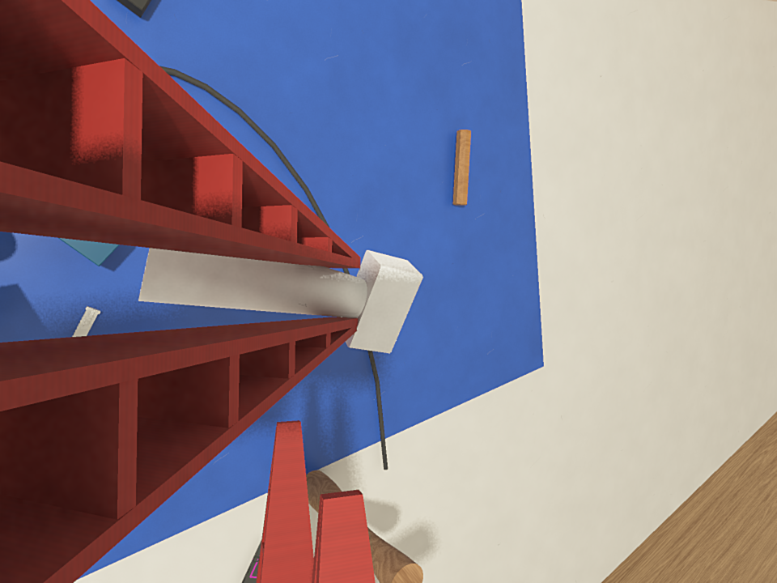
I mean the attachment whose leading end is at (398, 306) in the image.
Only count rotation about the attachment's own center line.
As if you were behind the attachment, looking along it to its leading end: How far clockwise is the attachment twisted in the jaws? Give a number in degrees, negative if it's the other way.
26

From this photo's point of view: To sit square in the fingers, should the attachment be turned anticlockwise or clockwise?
anticlockwise

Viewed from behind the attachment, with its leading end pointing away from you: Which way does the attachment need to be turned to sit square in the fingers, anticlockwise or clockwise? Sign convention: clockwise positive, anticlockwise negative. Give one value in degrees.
-26
